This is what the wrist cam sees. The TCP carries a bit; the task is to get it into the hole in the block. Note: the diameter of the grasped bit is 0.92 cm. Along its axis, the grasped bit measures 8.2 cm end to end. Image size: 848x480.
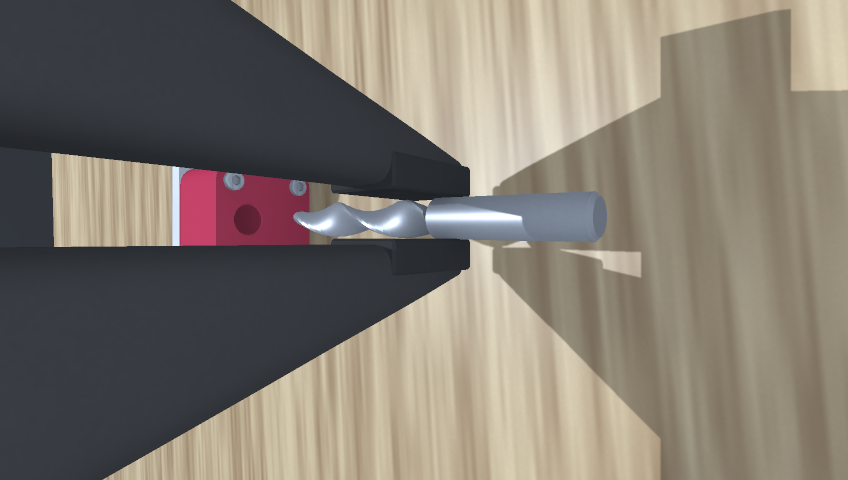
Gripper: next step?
Shift the bit 0.7 mm toward the top of the picture. Then slide it straight in.
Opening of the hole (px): (248, 219)
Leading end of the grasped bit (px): (306, 219)
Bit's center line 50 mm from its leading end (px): (452, 218)
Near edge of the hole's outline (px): (235, 220)
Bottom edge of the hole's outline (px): (249, 234)
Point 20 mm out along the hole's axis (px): (288, 218)
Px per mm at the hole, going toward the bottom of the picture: 3.2
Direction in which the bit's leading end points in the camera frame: [-0.79, -0.02, 0.62]
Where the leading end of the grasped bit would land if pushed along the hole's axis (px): (248, 221)
